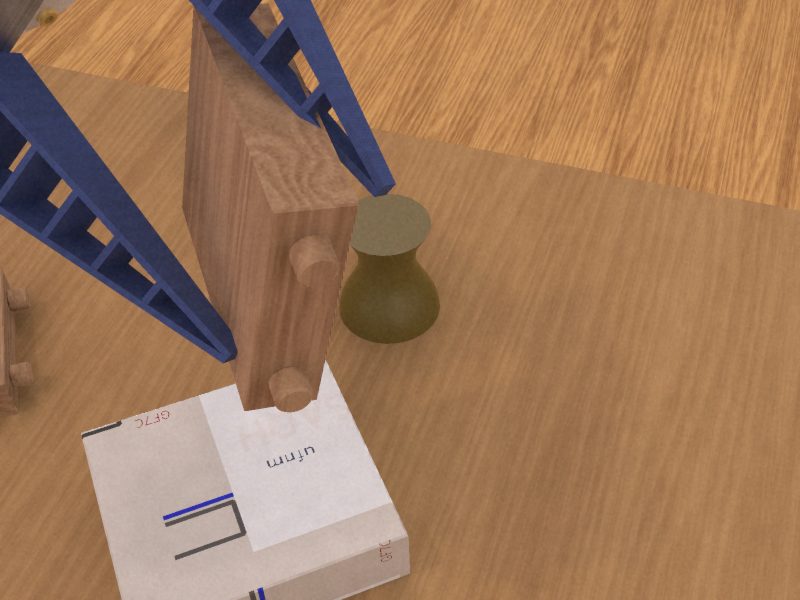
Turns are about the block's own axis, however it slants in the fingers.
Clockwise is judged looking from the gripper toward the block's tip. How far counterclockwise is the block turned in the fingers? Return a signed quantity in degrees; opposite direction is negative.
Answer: -31
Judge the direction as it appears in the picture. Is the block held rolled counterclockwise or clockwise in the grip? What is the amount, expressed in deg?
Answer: 31 degrees counterclockwise
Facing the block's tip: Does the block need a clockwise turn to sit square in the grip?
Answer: Yes
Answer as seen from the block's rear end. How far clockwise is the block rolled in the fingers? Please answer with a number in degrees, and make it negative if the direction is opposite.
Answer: 31
